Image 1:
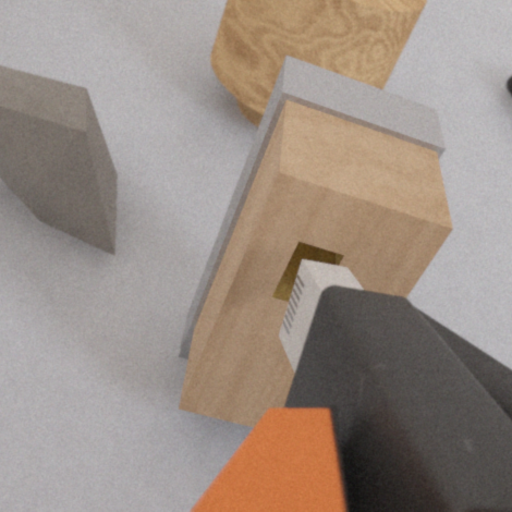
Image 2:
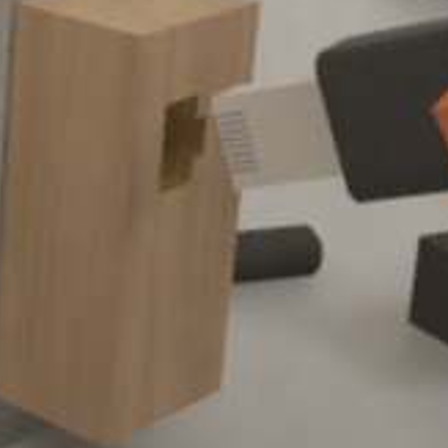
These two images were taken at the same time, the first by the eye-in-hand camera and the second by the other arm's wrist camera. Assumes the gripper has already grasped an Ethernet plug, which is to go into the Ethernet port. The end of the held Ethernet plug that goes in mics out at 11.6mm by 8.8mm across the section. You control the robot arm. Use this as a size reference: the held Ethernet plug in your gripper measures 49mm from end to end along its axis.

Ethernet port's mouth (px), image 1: [306, 276]
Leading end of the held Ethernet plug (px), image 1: [312, 300]
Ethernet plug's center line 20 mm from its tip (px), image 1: [357, 381]
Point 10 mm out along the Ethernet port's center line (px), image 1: [305, 326]
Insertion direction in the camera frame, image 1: [0.04, -0.65, 0.76]
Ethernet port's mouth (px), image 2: [178, 144]
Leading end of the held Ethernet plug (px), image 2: [233, 138]
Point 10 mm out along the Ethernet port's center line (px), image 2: [246, 165]
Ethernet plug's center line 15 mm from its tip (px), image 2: [348, 119]
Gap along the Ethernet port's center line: 7.9 mm
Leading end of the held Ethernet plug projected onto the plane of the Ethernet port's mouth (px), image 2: [179, 121]
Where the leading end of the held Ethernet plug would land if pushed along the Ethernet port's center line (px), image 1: [313, 262]
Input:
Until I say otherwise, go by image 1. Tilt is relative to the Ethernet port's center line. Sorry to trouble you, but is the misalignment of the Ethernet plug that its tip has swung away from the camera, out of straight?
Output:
Yes
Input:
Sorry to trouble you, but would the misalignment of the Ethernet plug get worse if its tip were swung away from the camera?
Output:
Yes
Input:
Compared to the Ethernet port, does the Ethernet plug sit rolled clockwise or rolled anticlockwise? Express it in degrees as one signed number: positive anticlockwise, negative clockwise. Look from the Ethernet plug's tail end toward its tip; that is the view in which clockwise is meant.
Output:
2
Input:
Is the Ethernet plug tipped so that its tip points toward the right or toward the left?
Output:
Its tip points toward the left.
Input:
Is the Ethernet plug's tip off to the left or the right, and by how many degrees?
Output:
The left, 15°
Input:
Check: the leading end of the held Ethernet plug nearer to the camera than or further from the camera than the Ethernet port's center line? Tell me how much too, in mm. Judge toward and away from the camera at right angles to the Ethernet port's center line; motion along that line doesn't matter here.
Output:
2.9 mm nearer
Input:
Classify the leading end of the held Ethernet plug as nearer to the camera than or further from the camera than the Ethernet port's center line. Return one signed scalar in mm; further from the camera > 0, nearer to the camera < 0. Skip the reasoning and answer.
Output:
-2.9
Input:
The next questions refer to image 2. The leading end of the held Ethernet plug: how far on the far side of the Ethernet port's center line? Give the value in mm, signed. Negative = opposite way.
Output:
-1.3
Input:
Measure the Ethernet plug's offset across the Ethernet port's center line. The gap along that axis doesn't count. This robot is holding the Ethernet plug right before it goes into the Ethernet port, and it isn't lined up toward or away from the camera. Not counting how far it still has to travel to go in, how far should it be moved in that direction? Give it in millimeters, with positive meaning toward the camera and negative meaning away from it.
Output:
-1.3 mm
